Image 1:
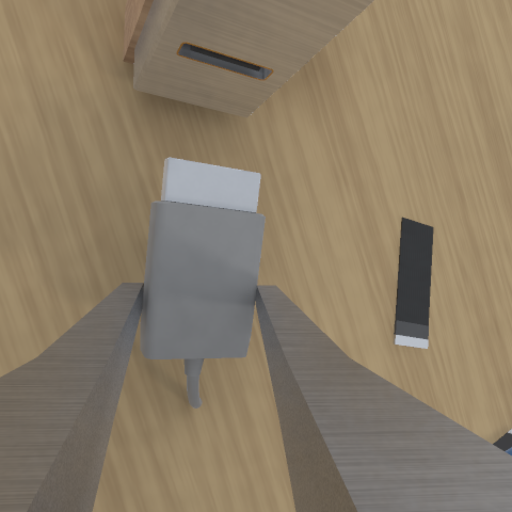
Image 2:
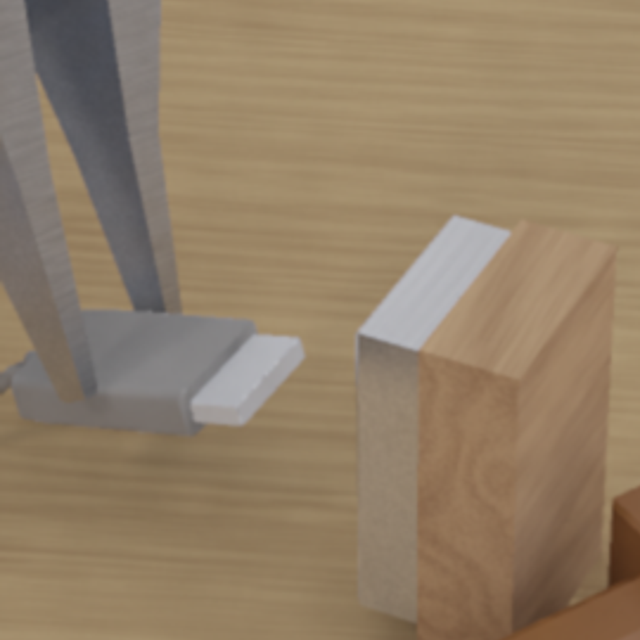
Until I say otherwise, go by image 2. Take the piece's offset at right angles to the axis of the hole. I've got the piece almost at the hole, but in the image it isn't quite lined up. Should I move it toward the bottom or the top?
bottom
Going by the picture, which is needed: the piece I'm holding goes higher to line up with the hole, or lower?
lower
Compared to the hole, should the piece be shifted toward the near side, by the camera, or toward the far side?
Toward the near side, 2.1 mm.
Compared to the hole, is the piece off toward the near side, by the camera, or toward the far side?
Toward the far side, 2.1 mm.
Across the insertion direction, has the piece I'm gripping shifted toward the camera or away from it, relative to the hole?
It has shifted away from the camera.
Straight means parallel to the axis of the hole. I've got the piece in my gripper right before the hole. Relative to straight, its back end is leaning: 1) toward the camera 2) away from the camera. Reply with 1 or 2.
2
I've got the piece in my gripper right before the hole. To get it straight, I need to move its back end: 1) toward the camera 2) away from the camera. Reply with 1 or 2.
1
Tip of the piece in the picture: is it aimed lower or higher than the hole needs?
higher
